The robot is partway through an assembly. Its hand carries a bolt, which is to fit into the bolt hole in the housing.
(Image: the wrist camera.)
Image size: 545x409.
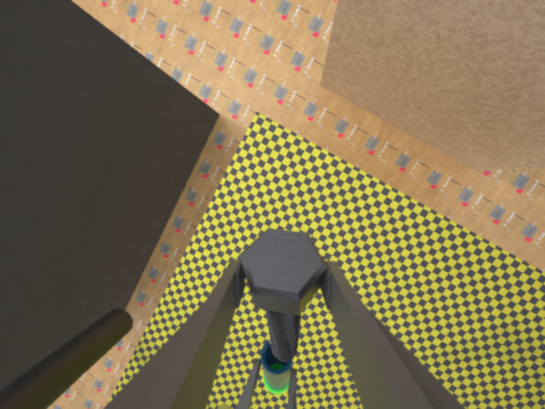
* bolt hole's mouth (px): [276, 355]
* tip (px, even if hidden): [284, 347]
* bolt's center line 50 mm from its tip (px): [284, 324]
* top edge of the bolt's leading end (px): [284, 334]
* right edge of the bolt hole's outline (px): [289, 354]
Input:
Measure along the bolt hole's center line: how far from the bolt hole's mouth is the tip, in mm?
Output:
Unclear from nearly end-on: roughly 5 to 30 mm. A side view would settle it.
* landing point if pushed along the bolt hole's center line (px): [284, 355]
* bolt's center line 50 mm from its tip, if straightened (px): [285, 324]
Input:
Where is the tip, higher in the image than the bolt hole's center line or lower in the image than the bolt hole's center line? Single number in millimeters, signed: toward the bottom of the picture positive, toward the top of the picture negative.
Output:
0
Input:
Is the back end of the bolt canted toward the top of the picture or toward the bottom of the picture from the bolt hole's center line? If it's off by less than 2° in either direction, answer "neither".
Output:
neither
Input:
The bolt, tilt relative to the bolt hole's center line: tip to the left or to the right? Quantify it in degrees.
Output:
right, 1°
